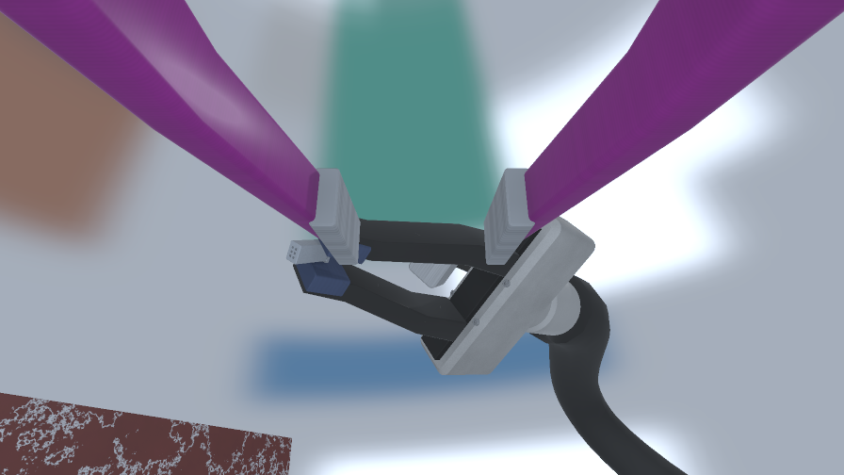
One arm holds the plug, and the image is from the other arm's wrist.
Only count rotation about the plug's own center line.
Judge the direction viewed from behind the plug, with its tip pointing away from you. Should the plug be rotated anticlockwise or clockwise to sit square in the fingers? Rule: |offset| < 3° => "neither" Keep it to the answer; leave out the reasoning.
Anticlockwise
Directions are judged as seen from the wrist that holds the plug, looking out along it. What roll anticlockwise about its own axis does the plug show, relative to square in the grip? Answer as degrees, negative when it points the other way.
-13.9
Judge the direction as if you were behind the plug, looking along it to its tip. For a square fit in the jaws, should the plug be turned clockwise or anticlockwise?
Anticlockwise
